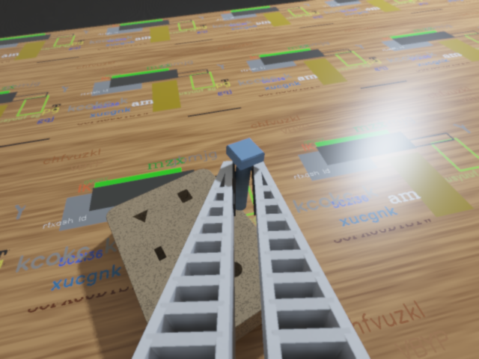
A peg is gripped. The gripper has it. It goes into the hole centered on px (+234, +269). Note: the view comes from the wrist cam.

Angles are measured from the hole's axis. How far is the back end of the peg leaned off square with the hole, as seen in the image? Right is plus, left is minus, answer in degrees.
6°
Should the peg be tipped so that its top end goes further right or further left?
left
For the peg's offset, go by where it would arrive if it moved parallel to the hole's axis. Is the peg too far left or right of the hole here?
right
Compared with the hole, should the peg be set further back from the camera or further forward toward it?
Further forward
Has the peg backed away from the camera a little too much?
Yes
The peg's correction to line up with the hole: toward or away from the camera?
Toward
